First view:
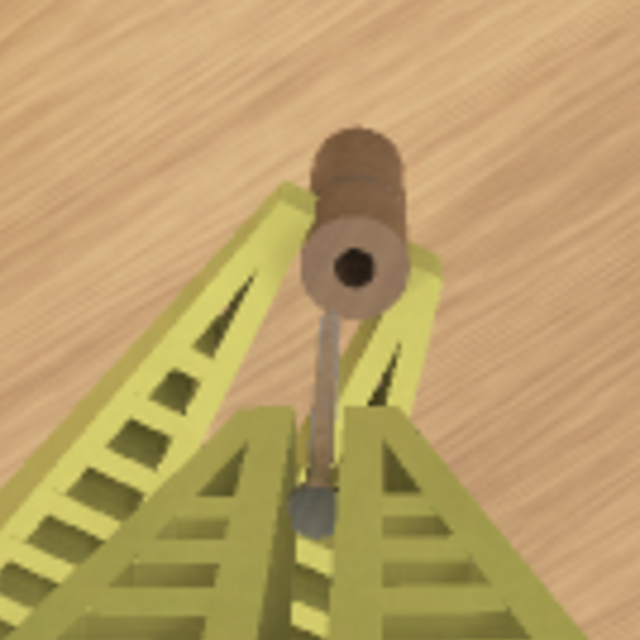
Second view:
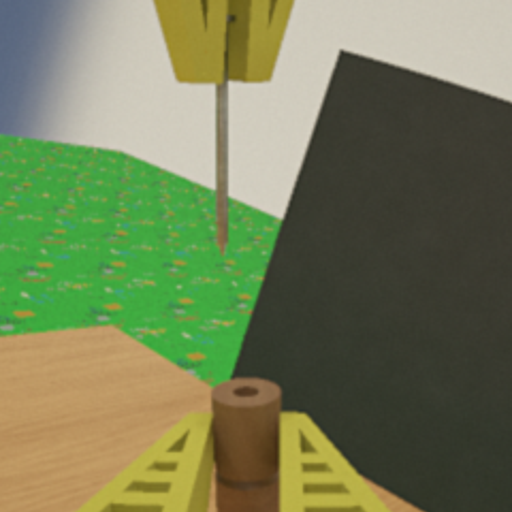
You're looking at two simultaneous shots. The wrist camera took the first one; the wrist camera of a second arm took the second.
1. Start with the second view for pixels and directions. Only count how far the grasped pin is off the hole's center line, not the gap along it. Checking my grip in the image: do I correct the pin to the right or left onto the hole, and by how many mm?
Right, 3.3 mm

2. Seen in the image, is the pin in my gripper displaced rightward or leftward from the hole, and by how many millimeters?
Leftward, 3.3 mm

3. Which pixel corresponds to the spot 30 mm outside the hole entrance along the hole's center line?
[243, 213]

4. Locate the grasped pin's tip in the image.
[222, 255]

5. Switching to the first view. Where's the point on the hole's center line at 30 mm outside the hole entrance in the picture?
[352, 378]

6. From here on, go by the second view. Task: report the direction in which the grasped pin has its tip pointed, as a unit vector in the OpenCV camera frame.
[-0.01, 0.94, 0.35]

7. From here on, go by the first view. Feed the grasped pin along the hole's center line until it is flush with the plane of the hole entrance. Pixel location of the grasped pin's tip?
[336, 234]

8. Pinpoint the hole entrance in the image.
[355, 268]

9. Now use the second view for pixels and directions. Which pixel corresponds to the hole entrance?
[245, 391]

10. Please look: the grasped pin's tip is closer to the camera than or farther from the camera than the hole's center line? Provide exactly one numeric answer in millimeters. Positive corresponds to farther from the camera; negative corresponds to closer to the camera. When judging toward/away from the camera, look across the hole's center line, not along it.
2.8

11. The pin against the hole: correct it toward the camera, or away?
toward the camera

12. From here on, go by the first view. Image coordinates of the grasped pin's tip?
[331, 309]

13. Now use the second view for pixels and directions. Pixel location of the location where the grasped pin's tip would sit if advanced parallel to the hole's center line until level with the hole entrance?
[225, 385]

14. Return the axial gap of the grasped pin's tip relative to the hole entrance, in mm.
22.6

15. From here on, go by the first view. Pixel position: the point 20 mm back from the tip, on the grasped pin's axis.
[324, 404]

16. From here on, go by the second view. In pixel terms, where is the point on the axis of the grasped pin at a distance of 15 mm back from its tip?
[221, 163]
